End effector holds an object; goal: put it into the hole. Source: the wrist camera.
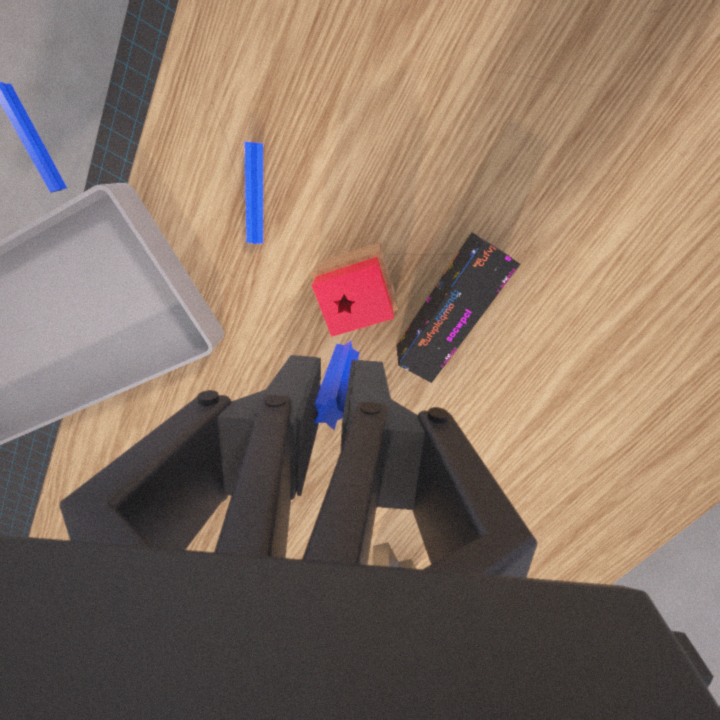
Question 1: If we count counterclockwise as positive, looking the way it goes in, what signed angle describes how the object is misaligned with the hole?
-21°

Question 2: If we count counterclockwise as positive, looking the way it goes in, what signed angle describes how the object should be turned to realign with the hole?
21°

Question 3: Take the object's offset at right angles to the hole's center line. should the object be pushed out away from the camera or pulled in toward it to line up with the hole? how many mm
pushed out away from the camera, 3.8 mm

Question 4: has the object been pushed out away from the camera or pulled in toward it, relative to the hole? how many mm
pulled in toward the camera, 3.8 mm

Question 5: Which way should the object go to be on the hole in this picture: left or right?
left

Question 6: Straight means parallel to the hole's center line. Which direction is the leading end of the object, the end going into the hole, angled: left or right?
right

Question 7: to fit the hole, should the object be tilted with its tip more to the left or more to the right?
left

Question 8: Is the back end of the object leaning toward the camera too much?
Yes

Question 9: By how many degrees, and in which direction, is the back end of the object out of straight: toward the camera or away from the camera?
6°, toward the camera

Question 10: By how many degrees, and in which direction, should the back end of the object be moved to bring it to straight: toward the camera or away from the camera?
6°, away from the camera
